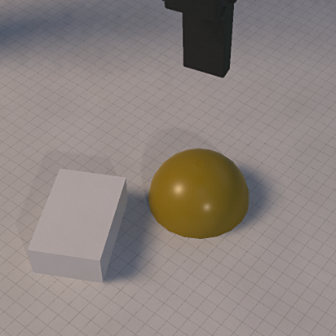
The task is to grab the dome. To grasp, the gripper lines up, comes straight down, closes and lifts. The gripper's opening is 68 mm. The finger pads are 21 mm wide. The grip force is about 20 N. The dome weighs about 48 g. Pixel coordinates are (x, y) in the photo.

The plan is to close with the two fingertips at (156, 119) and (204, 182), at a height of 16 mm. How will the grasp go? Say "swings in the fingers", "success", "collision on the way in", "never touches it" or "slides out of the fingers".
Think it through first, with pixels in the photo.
Way in: a finger hits the dome at (197, 167).
Answer: collision on the way in
